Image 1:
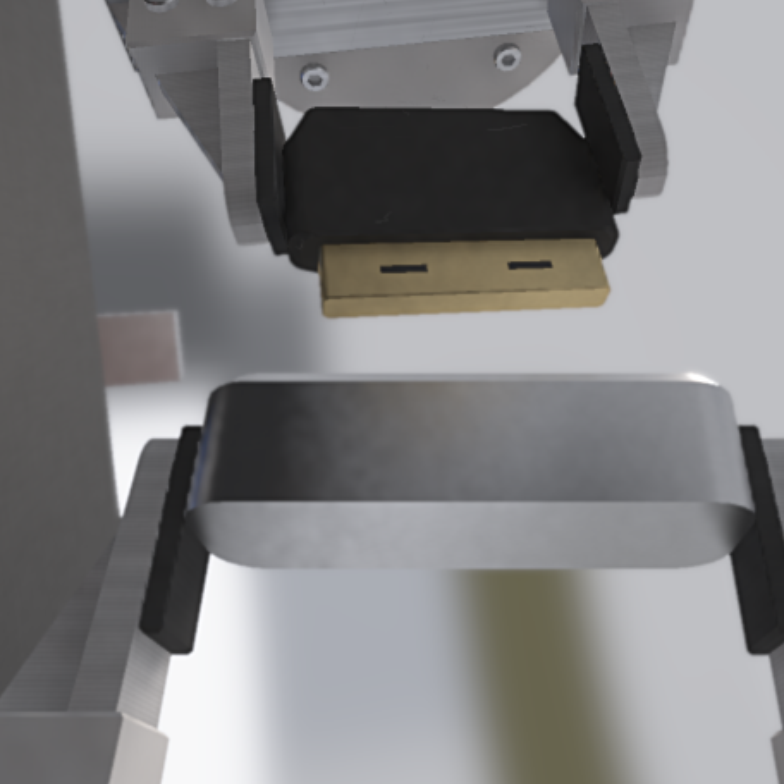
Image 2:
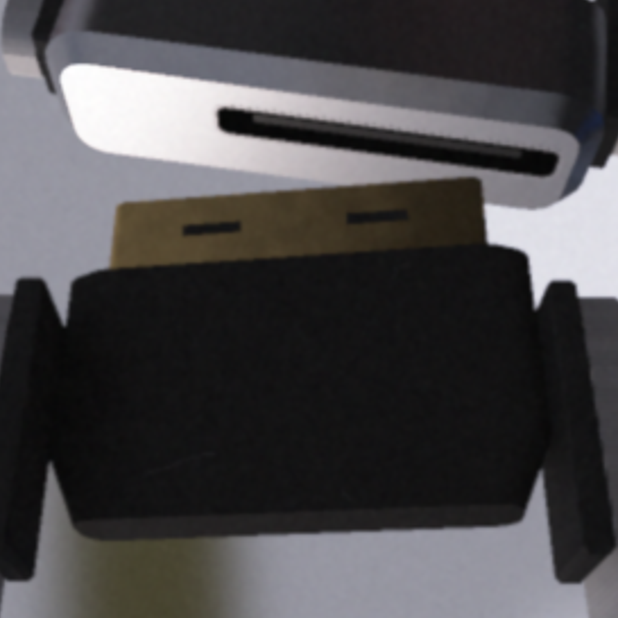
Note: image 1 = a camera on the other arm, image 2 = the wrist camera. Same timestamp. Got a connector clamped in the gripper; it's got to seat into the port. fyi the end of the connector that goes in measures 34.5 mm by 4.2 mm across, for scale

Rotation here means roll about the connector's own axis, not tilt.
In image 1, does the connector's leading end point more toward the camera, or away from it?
toward

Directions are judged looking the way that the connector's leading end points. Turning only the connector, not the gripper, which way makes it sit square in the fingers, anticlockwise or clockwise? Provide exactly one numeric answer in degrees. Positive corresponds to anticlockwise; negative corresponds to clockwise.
-8

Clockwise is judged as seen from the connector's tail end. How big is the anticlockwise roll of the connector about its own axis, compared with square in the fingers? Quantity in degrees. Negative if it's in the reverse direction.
8

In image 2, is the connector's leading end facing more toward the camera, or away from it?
away

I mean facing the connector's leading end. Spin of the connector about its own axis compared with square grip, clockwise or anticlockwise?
clockwise
